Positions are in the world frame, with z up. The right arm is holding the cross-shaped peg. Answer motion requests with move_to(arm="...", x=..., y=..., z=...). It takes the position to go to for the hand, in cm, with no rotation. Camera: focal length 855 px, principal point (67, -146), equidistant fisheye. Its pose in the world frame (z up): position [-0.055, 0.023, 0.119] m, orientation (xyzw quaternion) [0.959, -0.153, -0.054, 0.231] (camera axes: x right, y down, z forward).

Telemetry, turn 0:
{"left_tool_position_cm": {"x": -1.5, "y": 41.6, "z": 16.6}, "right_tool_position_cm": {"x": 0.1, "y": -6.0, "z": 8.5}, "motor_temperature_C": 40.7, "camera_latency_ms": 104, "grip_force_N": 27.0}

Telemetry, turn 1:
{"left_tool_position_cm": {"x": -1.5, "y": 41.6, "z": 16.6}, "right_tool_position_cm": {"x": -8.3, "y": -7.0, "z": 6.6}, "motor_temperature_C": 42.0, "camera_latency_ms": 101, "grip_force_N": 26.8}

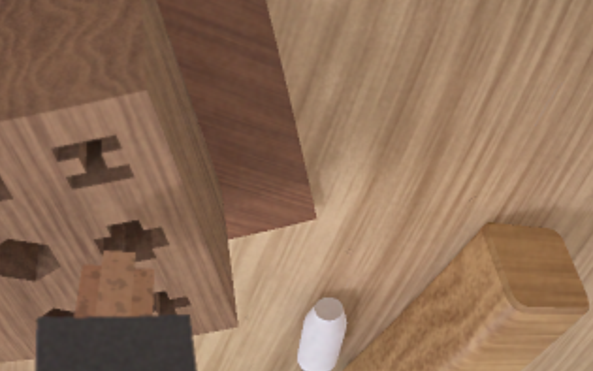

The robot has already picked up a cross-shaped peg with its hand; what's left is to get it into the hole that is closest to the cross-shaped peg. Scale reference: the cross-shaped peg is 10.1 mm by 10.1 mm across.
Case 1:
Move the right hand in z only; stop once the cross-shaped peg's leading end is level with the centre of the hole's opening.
move_to(arm="right", x=-8.3, y=-7.0, z=5.5)
